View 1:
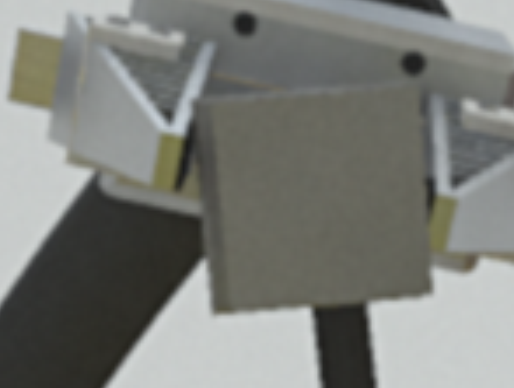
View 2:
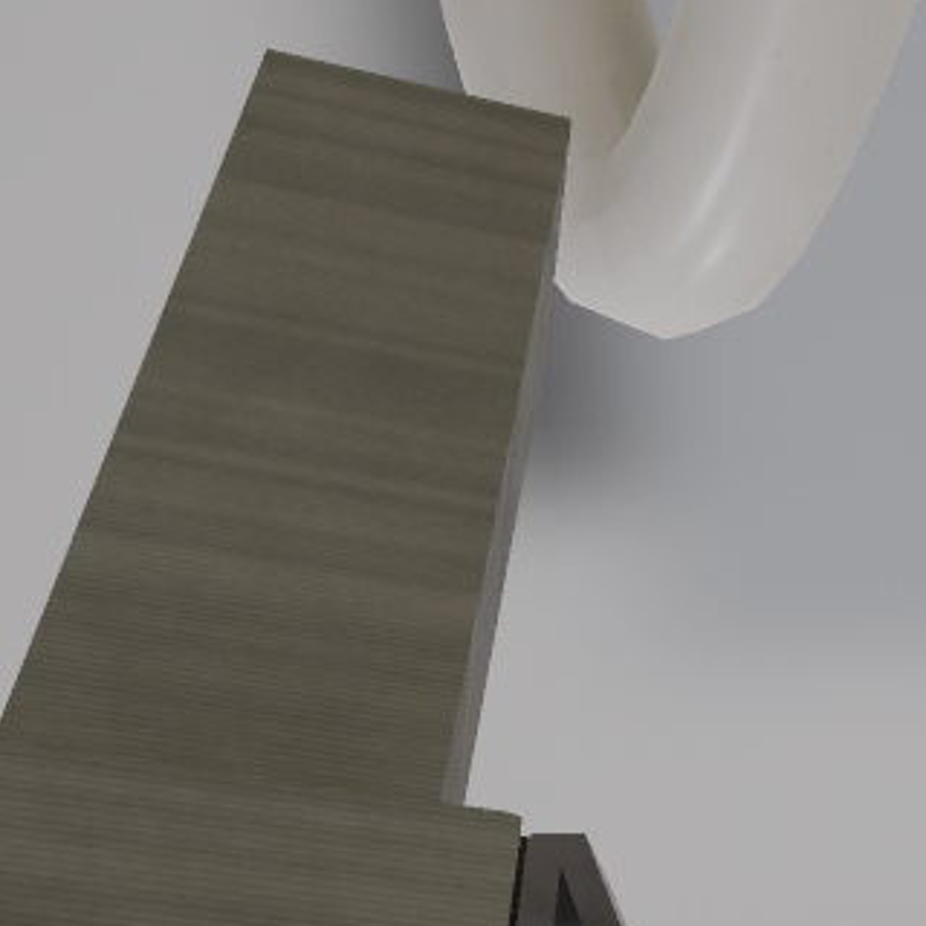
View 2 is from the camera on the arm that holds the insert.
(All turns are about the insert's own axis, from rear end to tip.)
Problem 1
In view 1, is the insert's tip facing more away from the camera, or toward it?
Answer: toward
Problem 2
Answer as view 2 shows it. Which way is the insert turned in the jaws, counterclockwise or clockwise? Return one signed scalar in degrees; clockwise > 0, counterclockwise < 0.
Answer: 17.2
